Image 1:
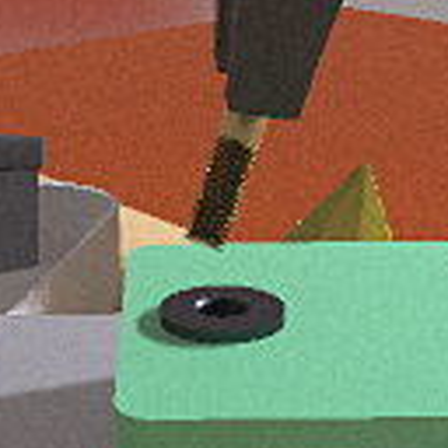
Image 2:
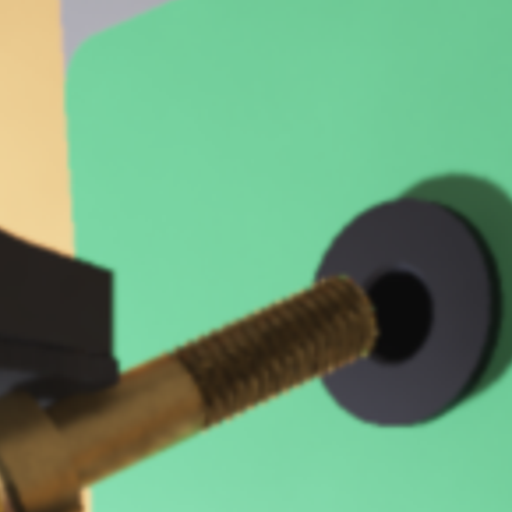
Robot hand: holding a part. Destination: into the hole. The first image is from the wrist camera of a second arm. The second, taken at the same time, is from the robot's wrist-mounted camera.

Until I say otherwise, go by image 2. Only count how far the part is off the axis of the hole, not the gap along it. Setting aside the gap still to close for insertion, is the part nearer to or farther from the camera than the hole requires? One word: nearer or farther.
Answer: nearer
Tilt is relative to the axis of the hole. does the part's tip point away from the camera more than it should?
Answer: no
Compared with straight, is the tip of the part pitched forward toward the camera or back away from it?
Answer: The tip is pitched forward toward the camera.
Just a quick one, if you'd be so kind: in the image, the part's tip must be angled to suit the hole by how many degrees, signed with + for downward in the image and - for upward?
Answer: +25°
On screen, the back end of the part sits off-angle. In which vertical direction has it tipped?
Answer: Down
